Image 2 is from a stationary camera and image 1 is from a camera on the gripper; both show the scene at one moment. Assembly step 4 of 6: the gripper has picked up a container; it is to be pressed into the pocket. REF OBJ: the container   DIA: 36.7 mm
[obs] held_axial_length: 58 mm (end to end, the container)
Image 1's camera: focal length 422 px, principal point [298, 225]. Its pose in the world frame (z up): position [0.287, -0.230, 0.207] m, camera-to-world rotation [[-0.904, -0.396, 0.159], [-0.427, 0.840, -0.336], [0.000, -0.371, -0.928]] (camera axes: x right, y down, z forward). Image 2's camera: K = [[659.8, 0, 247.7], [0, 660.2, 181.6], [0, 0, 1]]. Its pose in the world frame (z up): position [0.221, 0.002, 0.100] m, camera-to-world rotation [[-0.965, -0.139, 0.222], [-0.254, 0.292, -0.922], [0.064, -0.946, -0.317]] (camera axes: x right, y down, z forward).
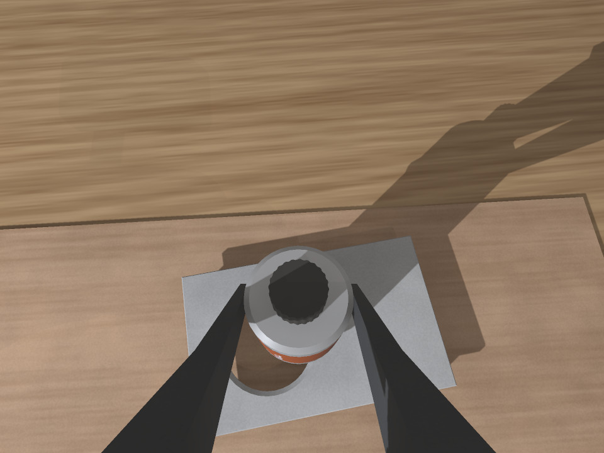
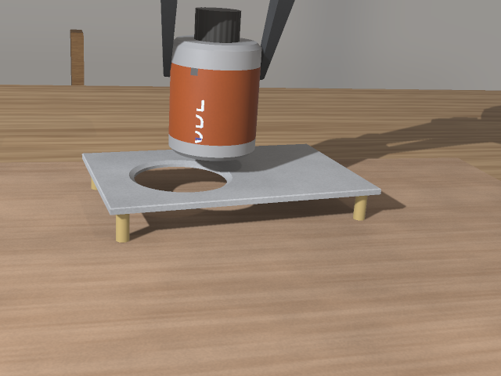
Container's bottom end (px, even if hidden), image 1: [298, 319]
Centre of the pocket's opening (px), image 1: [267, 344]
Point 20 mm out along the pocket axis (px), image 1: [264, 338]
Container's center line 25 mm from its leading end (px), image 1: [298, 308]
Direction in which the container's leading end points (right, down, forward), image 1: [0.00, 0.37, 0.93]
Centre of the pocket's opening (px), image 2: [181, 175]
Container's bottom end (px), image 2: [211, 149]
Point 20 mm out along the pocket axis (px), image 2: [182, 127]
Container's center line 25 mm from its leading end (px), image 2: [214, 91]
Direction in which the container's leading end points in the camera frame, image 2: [-0.06, 0.95, 0.32]
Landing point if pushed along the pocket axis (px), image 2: [210, 168]
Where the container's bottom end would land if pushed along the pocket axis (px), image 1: [298, 322]
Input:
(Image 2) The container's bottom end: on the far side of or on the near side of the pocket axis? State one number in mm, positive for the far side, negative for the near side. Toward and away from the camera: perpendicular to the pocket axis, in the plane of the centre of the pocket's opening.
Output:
11.1
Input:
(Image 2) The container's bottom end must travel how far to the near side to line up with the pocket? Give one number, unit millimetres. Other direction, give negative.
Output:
11.1
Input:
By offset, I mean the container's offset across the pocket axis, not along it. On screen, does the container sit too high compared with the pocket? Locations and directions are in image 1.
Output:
Yes
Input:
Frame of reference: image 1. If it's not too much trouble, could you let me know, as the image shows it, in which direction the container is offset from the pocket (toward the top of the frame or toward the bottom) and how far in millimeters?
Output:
Toward the top of the frame, 9.5 mm
